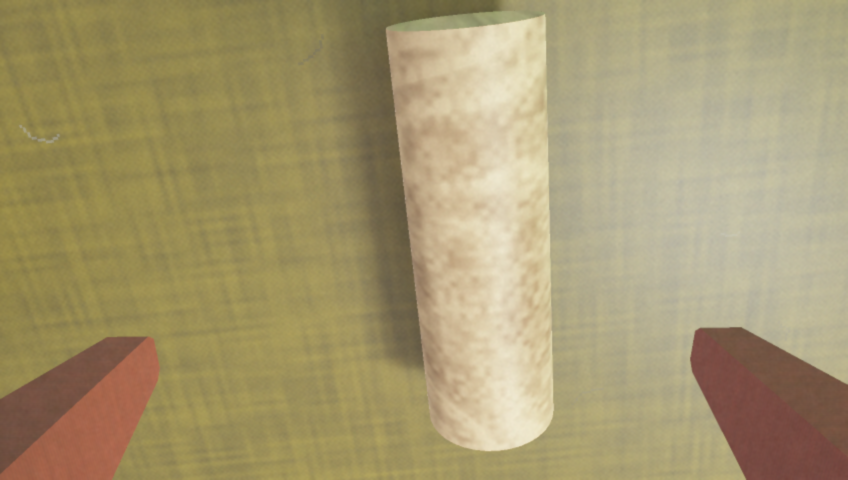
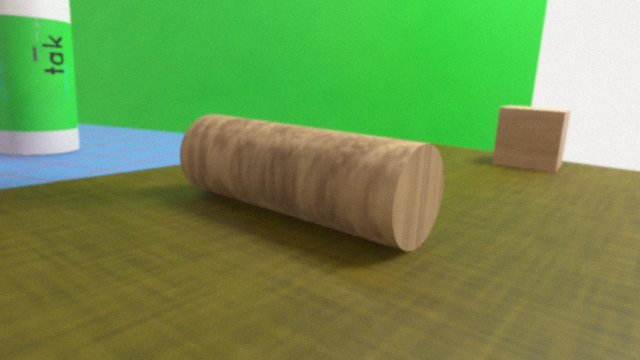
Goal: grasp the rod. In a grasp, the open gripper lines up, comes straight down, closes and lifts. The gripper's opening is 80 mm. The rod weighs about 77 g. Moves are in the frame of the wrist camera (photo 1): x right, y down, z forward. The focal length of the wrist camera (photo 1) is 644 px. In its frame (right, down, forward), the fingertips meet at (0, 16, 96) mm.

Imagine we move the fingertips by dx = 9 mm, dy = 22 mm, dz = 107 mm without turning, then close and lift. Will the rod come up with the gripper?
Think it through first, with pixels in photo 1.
Open fingertips: (327, 364) and (580, 360)
Their height above the table: 9 mm
Way in: clear.
The fingers overlap it by 29 mm from their tips.
Width at the pads: 37 mm
Once gripped, the pads press on it head-on.
Weight: about 77 g
Center of mass: (479, 238), 47 mm horizontally from the middle of where it's gripped
The pads can hold that.
Answer: Yes

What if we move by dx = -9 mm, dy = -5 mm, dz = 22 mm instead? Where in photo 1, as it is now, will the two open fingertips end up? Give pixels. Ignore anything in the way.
(158, 306) and (594, 300)
